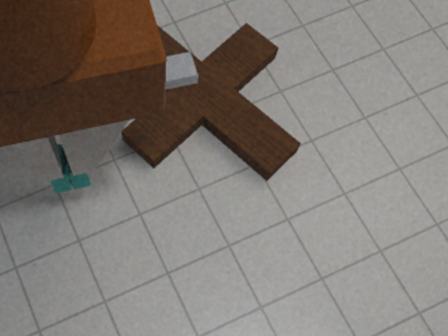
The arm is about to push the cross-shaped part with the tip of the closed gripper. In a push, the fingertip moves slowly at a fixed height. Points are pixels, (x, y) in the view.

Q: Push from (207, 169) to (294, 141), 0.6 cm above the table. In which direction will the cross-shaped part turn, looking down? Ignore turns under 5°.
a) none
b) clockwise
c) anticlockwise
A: c
